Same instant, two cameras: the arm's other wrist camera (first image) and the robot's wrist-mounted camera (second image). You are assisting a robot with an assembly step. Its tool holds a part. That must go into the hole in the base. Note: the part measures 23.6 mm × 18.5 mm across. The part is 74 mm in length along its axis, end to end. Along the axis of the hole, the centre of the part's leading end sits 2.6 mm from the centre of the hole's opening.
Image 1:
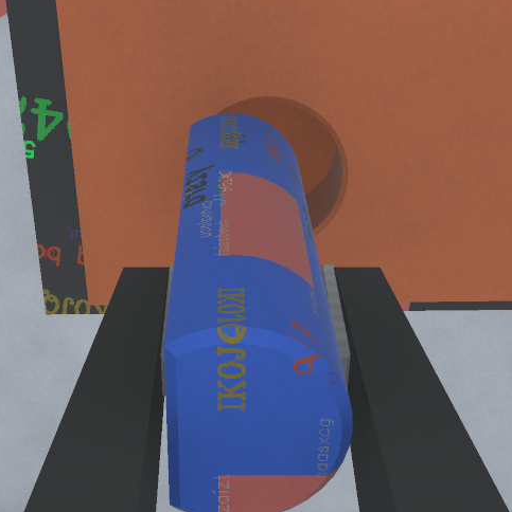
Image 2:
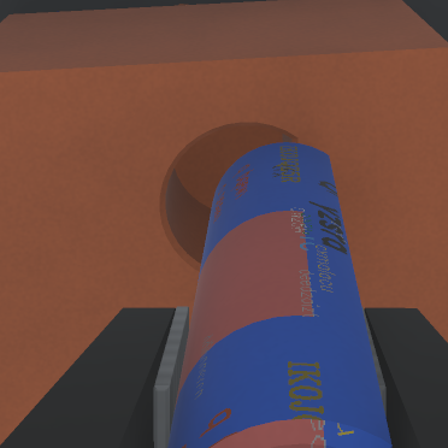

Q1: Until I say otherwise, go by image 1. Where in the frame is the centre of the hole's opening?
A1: x=267, y=176
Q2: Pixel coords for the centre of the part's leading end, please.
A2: x=230, y=177
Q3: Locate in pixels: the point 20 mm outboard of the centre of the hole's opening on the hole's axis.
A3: x=264, y=212
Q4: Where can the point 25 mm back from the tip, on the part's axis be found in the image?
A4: x=231, y=236
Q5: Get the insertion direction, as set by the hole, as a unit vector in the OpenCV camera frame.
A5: [0.07, -0.38, 0.92]
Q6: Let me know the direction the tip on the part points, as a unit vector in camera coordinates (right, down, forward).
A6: [0.00, -0.44, 0.90]
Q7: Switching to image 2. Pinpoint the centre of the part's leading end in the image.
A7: x=285, y=211
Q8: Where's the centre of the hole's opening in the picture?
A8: x=245, y=204
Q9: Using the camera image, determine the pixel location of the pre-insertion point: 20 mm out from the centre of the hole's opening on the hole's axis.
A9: x=251, y=265
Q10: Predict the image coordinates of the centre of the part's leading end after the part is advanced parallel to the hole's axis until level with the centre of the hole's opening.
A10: x=284, y=204
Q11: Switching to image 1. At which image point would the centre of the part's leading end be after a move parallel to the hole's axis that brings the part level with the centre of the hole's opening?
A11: x=231, y=173
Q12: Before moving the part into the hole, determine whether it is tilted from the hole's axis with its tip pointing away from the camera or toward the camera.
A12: toward
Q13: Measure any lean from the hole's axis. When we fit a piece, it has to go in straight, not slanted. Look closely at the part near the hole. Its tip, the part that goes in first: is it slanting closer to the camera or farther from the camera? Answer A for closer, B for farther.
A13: A
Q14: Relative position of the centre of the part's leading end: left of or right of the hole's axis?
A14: left
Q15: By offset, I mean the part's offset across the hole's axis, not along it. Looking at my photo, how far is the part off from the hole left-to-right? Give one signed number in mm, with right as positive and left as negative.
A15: -6.3 mm
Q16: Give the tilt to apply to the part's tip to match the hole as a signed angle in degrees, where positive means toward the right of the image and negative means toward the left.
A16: +4°
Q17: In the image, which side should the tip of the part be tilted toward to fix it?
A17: Right
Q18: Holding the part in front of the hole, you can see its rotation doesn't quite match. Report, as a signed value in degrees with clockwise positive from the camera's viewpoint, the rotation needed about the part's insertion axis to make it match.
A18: -3 degrees
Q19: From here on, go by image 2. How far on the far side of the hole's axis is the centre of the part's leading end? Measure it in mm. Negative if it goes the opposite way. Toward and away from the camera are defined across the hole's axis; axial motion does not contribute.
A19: 1.1
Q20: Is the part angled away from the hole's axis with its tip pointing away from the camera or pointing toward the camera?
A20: away
